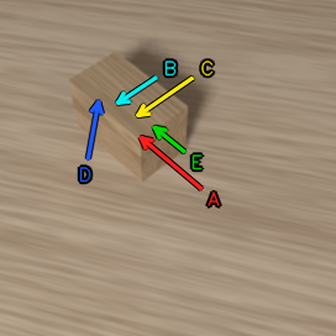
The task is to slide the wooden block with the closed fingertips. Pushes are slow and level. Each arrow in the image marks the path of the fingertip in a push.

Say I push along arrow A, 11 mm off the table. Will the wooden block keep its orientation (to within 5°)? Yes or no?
Yes
